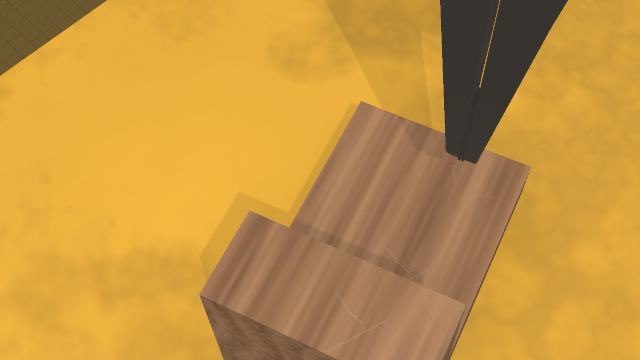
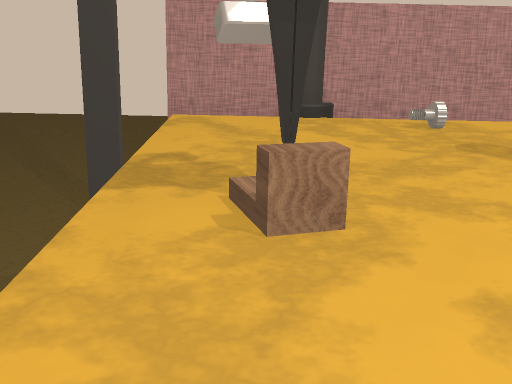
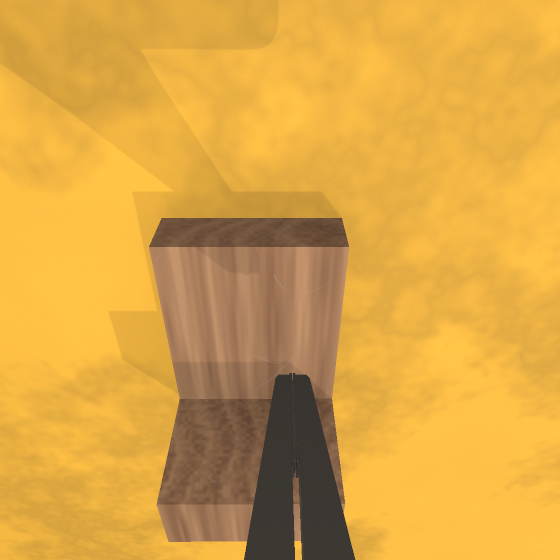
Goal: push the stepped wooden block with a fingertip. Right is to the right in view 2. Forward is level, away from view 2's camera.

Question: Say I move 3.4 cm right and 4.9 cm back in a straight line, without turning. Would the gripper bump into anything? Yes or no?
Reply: Yes
